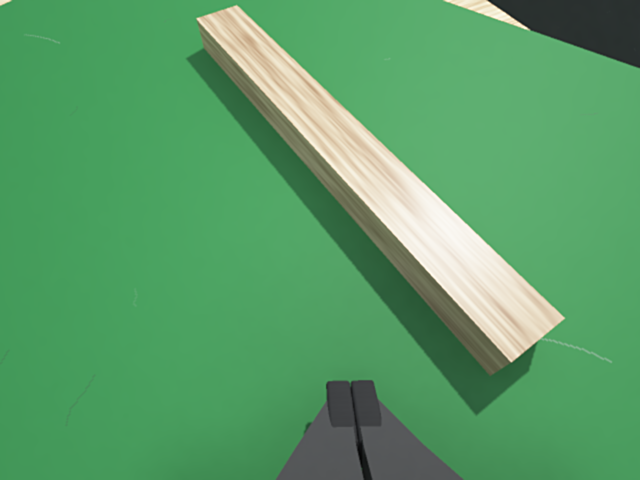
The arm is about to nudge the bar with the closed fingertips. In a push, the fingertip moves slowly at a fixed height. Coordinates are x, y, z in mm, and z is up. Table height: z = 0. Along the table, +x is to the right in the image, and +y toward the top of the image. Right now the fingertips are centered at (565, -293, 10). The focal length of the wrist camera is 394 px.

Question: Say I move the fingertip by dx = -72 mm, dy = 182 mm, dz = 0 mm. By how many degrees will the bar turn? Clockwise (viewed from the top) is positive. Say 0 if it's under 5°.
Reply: 0

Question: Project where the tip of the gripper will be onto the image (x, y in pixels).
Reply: (201, 31)

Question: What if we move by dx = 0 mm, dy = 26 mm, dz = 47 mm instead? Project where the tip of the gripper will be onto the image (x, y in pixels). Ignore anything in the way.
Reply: (360, 224)

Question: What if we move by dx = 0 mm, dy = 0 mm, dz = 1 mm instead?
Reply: (350, 390)
